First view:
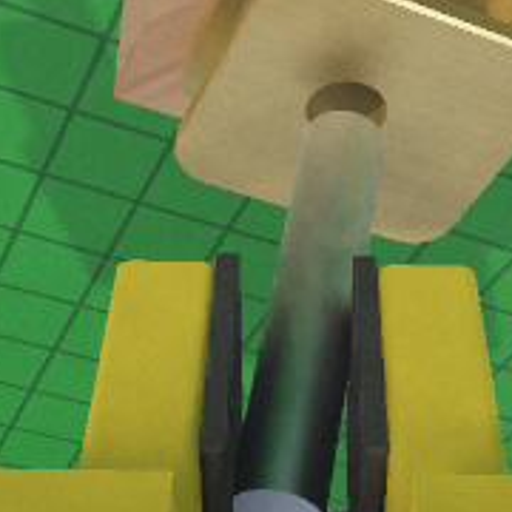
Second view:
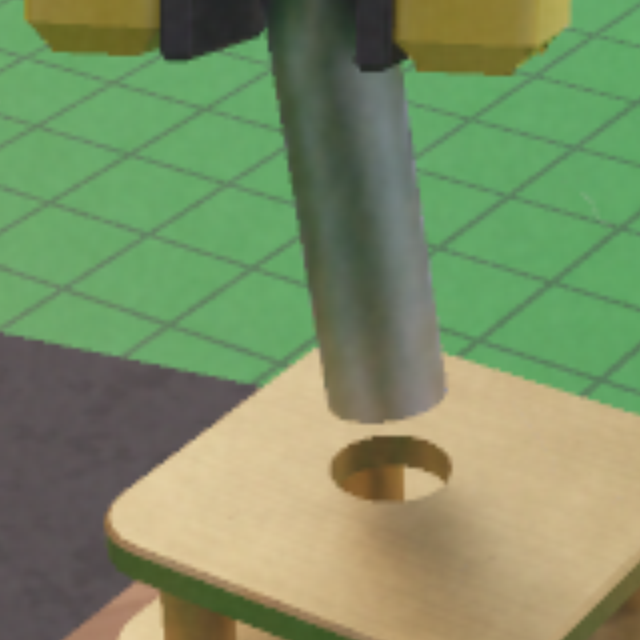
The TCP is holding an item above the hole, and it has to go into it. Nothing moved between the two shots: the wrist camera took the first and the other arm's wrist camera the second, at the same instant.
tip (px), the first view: [344, 142]
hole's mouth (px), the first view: [346, 111]
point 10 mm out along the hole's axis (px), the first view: [347, 186]
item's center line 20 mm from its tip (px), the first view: [316, 291]
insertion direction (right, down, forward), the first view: [0.00, -0.86, 0.52]
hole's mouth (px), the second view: [390, 468]
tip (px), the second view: [387, 396]
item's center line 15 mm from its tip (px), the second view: [355, 186]
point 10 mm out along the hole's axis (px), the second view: [387, 340]
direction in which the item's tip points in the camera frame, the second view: [0.14, 0.87, 0.46]
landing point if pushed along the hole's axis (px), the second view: [388, 460]
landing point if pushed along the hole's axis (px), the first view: [343, 104]

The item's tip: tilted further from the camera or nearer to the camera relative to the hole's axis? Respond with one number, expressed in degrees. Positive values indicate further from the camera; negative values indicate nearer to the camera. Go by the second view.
-7

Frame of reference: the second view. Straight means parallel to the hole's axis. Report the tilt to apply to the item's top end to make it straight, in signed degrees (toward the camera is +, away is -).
+7°

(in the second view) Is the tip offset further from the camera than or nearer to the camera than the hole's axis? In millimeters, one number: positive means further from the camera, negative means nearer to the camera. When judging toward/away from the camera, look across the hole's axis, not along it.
1

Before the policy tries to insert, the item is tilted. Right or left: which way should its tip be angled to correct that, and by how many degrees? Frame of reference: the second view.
Left, 7 degrees
